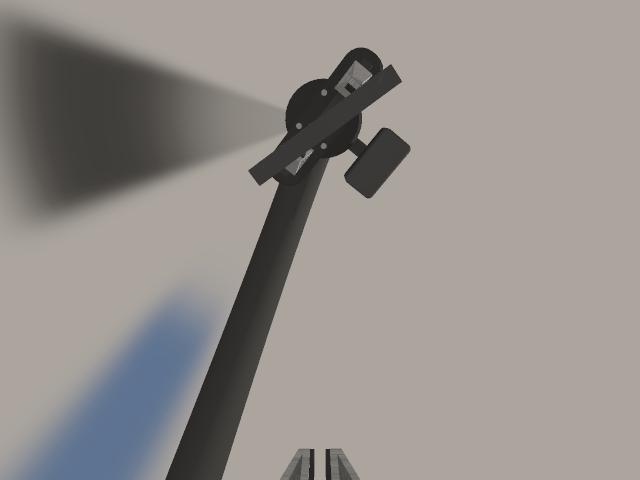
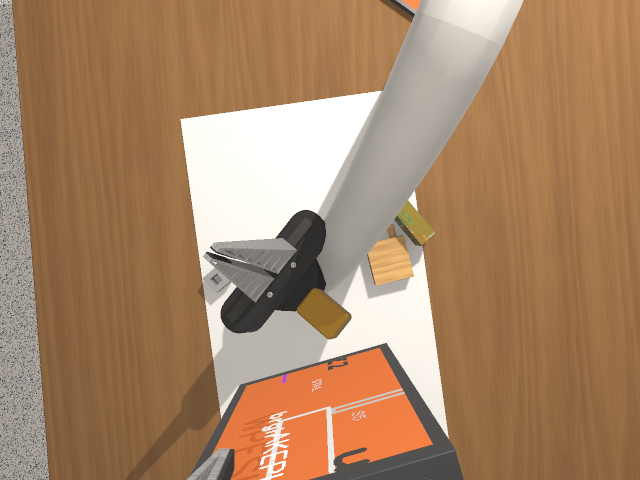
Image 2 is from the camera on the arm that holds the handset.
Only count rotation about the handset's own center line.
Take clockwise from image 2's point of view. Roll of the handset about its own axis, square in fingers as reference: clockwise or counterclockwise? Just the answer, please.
Counterclockwise
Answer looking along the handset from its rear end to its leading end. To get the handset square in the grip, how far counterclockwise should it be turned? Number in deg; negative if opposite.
-15.9
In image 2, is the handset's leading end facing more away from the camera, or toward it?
Away
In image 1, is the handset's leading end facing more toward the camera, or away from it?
Toward
